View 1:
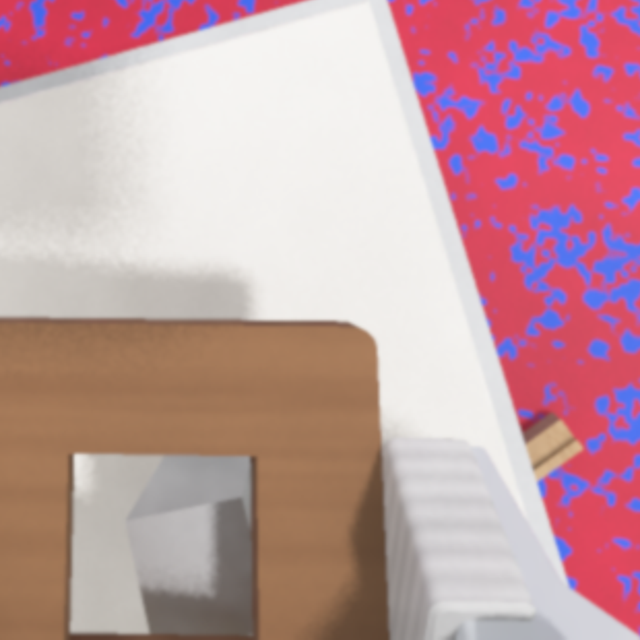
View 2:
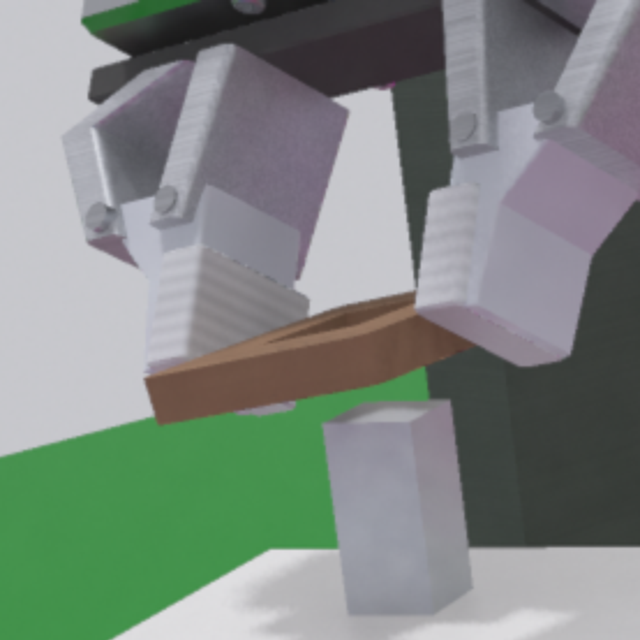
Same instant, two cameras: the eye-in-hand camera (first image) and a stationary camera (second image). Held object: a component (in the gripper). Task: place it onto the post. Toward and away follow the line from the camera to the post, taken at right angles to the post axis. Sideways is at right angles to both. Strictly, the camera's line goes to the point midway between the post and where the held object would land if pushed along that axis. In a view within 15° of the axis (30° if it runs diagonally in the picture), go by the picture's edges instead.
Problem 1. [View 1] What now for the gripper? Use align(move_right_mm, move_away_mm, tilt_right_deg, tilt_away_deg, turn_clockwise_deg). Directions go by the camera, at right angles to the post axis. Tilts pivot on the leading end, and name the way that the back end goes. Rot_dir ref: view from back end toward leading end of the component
align(5.2, 5.3, -8, 6, -14)
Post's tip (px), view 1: (198, 574)
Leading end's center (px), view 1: (161, 534)
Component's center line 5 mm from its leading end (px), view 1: (161, 551)
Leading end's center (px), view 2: (363, 366)
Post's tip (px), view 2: (386, 411)
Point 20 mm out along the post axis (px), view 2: (369, 277)
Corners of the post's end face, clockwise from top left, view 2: (322, 423), (364, 402), (450, 400), (409, 421)
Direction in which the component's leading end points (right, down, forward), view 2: [0.25, 0.95, 0.19]
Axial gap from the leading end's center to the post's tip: 8.3 mm
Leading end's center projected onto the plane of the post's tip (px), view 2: (371, 422)
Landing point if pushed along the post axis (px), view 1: (174, 508)

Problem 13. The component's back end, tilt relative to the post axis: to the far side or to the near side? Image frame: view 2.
Far side
